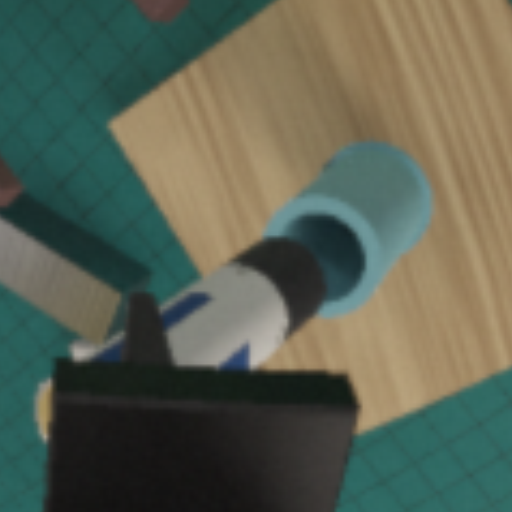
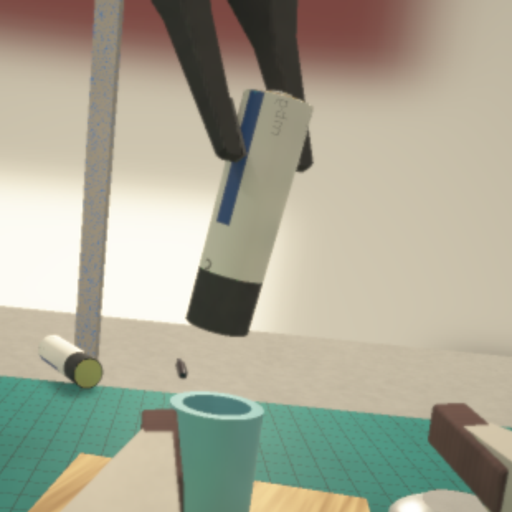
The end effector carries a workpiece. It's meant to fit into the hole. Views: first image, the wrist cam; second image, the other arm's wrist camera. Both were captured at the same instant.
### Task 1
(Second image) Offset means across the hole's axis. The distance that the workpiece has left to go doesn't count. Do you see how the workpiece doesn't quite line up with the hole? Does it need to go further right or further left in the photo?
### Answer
It needs to go further right.
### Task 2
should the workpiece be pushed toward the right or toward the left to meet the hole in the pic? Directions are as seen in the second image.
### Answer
toward the right
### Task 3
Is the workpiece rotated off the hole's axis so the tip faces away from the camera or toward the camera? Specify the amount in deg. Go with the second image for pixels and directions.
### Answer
away, 3°
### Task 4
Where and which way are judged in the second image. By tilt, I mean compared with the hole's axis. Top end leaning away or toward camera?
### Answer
toward
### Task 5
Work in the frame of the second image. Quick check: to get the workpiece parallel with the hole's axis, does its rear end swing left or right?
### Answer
left
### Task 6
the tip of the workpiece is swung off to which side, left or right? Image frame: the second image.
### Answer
left
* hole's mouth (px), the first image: (320, 257)
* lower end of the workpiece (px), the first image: (284, 279)
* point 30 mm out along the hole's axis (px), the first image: (276, 302)
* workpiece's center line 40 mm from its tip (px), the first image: (182, 357)
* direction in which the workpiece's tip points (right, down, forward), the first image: [0.66, -0.24, 0.71]
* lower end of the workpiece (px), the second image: (216, 327)
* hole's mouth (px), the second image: (216, 404)
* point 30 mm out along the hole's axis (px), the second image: (227, 316)
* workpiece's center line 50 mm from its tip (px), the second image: (259, 168)
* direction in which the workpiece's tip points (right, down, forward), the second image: [-0.23, 0.92, 0.32]
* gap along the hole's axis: 27 mm
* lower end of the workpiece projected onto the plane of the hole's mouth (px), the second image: (207, 406)
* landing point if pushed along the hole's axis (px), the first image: (322, 241)
